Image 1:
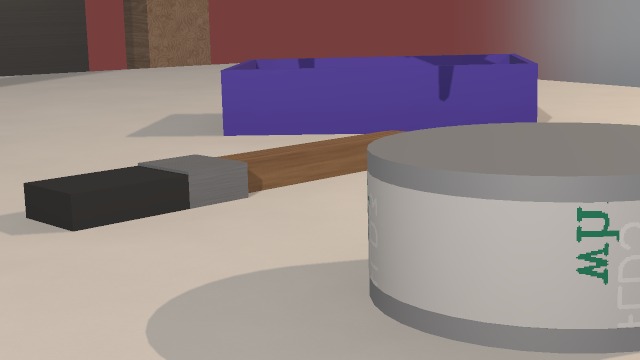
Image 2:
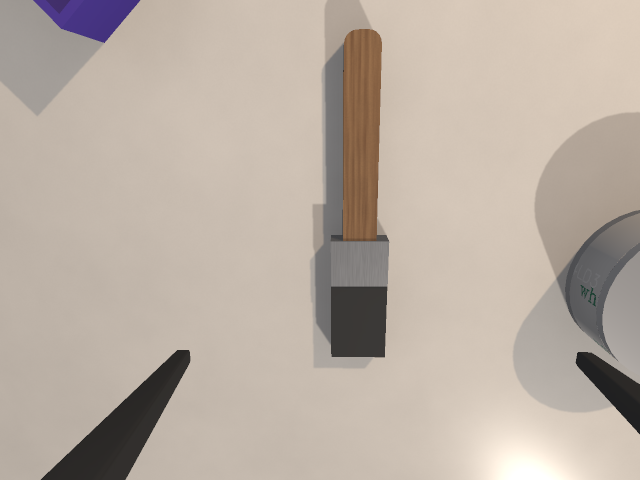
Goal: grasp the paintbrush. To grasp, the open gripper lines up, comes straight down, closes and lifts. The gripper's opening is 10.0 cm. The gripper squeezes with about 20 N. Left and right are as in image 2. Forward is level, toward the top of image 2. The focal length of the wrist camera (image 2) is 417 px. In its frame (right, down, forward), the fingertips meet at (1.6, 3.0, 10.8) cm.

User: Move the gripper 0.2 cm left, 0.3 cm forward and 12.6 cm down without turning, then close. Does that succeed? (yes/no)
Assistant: yes
